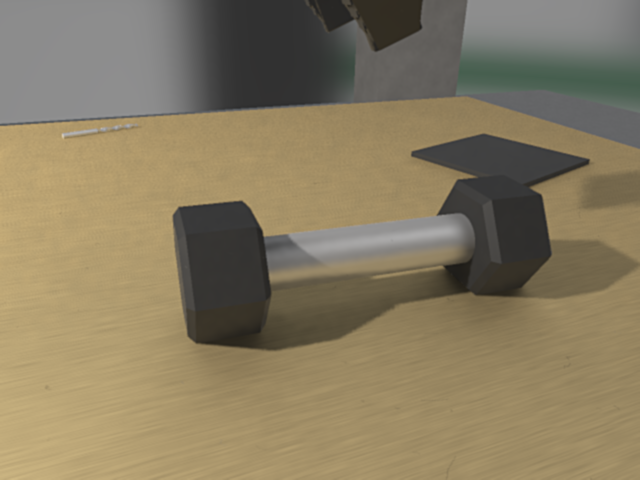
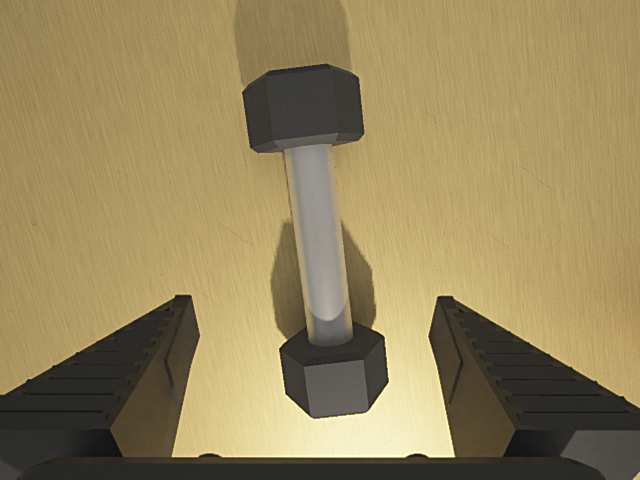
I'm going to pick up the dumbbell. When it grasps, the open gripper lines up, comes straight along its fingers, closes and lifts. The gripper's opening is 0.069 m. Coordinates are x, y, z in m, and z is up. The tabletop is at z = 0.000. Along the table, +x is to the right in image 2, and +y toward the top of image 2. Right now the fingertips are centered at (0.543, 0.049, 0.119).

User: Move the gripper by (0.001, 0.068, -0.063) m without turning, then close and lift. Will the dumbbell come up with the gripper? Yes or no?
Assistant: No

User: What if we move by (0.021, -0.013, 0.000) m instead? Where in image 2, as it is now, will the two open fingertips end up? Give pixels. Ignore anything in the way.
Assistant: (270, 358) and (500, 359)

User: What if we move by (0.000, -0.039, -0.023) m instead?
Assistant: (219, 396) and (409, 396)
